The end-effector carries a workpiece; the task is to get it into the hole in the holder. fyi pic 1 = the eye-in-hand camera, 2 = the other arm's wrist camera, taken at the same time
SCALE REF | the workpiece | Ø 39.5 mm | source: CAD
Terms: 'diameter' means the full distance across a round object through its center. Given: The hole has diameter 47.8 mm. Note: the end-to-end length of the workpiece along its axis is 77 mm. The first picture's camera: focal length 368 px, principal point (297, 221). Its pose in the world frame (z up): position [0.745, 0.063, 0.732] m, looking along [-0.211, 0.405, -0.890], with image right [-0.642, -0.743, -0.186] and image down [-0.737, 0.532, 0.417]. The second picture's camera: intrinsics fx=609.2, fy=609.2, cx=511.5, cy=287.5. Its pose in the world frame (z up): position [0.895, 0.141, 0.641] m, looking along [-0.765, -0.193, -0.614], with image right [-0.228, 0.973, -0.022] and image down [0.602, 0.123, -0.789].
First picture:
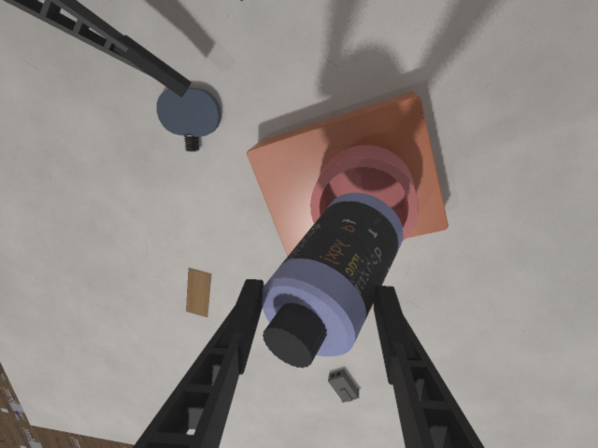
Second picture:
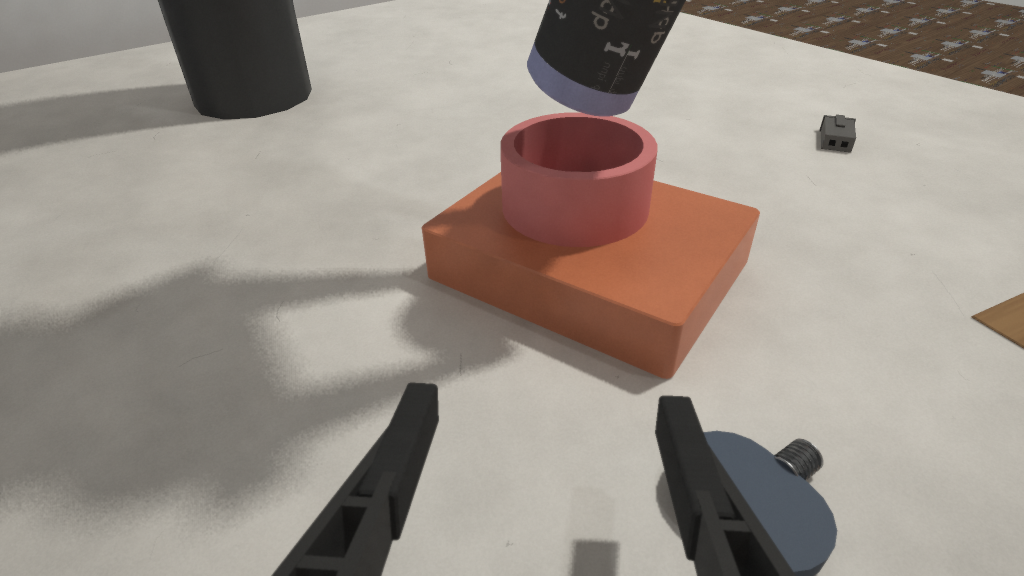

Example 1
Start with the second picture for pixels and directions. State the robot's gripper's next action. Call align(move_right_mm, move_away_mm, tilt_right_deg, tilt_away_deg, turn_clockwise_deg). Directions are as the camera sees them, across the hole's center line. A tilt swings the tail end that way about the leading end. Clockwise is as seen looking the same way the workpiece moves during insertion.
align(1.0, -0.8, -20, 6, 0)
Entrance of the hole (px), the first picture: (362, 209)
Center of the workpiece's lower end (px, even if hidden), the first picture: (364, 225)
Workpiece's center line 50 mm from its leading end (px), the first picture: (320, 294)
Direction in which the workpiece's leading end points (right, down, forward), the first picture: [0.47, -0.54, 0.70]
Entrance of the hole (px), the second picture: (578, 142)
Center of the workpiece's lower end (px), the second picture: (577, 86)
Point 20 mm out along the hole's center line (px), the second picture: (580, 88)
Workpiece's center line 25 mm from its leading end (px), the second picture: (607, 18)
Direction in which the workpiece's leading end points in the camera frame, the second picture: [-0.31, 0.66, 0.68]
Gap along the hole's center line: 20 mm
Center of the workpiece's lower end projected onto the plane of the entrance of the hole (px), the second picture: (575, 141)
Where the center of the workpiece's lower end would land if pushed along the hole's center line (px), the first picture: (365, 209)
